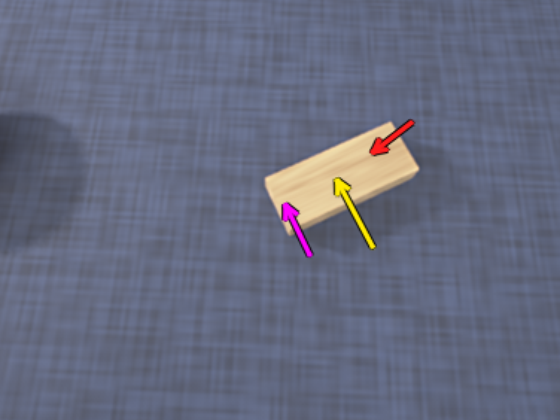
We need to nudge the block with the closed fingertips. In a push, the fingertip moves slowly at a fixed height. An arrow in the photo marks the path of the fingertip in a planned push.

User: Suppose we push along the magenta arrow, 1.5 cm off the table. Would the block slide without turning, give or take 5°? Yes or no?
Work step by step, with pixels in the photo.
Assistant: The push goes from (309, 254) to (285, 205).
In the photo, it goes mostly up.
The center of mass is at (340, 178).
The push's line passes left of the center of mass.
Pushing up, left of the center of mass, turns it clockwise.
Answer: No
